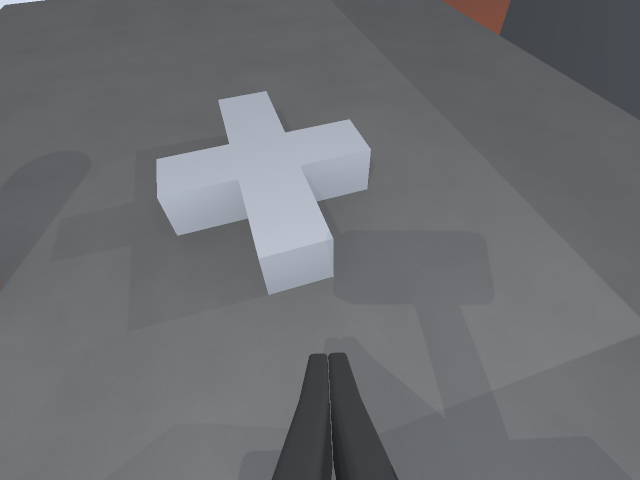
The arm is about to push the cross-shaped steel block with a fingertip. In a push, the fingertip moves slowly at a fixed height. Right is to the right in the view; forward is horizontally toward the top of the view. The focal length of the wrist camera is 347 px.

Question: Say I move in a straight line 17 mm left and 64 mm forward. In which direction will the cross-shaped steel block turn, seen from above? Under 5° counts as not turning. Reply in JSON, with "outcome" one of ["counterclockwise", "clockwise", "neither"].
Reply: {"outcome": "neither"}

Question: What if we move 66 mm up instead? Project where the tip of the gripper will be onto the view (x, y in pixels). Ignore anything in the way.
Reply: (323, 263)

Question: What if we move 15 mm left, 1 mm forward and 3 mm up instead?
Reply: (282, 378)
